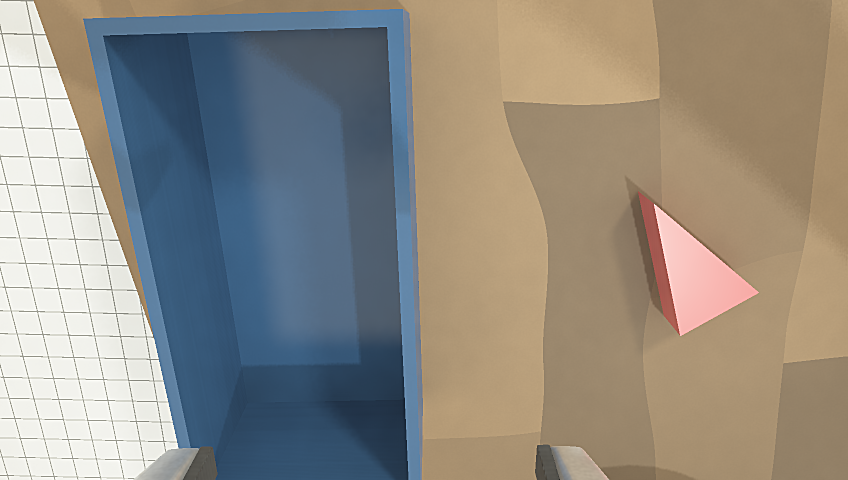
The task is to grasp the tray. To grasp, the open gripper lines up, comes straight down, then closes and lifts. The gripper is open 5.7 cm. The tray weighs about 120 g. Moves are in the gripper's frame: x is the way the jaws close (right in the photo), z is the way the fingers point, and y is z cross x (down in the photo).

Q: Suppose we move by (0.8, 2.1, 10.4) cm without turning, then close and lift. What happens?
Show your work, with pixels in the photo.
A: Open fingertips: (344, 300) and (502, 299)
Their height above the table: 1.9 cm
Way in: clear.
The fingers overlap it by 3.7 cm from their tips.
Width at the pads: 0.3 cm
Once gripped, the pads press on it head-on.
Weight: about 120 g
Center of mass: (303, 256), 4.2 cm horizontally from the middle of where it's gripped
The pads can hold that.
Answer: It's held firmly, and lifts cleanly.

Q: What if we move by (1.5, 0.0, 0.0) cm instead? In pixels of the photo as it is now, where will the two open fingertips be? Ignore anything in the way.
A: (299, 458) and (620, 457)

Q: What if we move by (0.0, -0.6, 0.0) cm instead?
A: (211, 432) and (537, 430)

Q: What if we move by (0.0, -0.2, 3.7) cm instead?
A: (268, 341) and (508, 339)

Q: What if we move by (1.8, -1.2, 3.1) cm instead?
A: (338, 316) and (595, 314)

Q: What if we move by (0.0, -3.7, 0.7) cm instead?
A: (200, 252) and (540, 249)
